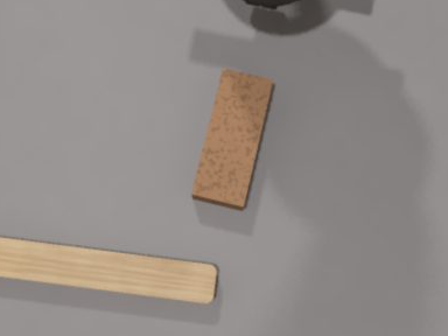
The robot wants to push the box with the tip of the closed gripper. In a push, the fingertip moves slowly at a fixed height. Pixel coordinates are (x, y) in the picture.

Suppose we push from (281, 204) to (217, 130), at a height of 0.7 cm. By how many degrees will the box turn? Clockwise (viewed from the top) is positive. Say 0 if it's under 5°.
36
